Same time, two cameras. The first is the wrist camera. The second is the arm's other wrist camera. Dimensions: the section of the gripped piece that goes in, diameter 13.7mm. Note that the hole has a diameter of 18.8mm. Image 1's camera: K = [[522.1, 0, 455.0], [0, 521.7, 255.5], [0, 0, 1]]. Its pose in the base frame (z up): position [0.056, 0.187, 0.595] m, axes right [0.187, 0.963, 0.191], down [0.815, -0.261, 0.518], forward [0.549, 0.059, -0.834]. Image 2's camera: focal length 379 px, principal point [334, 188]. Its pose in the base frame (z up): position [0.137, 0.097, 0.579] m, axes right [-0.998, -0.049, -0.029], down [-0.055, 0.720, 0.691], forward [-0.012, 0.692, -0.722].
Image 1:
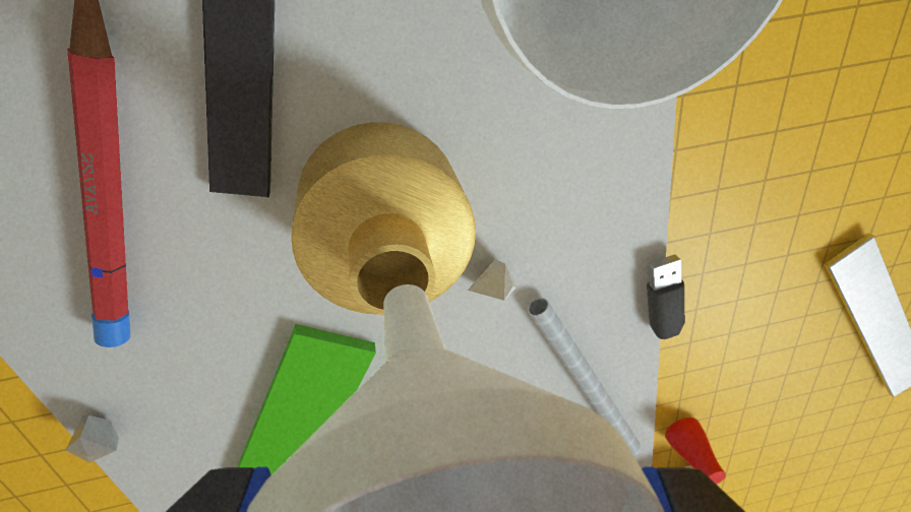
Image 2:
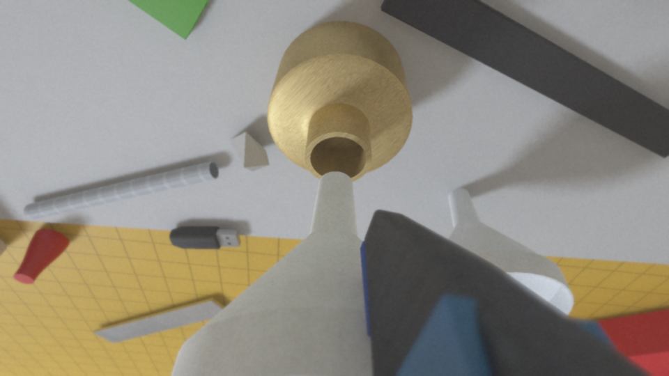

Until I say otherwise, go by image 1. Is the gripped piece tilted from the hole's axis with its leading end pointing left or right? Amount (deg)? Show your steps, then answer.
Leading end at [405, 302]
50 mm back along its center line: [439, 477]
If it were straight, that would be at [439, 477]
The difference has a component of 0.0 px right
At about 5.96 px/mm, that's 0.0 / 5.96 = 0.0 mm
Its rear end leans asin(0.0 / 50) = 0° that way
Final answer: 0°

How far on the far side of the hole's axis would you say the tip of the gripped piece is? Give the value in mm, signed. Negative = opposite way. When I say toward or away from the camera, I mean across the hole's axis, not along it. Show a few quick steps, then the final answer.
Image 1: leading end at [405, 302], hole at [393, 281]
Image 2: leading end at [335, 184], hole at [338, 159]
Let g be the gap along the axis, d the offset away from image 1's camera, and s the offset to the right in image 1
s ≈ 2.2 mm
In image 1 it looks 5.7 mm out along the axis: 0.57 g + 0.82 d - 0.01 s = 5.7
In image 2 it looks 7.9 mm out along the axis: 0.64 g - 0.1 d + 0.76 s = 7.9
Solving: g = 9.8 mm, d = 0.2 mm
Final answer: 0.2
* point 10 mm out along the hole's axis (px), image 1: [397, 304]
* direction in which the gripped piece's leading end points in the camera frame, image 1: [-0.19, -0.52, 0.83]
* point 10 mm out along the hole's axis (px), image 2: [337, 179]
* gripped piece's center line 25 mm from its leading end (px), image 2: [333, 246]
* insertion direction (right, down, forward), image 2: [0.03, -0.69, 0.72]
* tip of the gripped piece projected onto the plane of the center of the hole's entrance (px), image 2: [336, 164]
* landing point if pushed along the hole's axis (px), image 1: [401, 280]

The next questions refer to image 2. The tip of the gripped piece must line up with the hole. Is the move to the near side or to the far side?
near side

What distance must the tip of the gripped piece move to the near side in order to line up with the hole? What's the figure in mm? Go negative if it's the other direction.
2.2
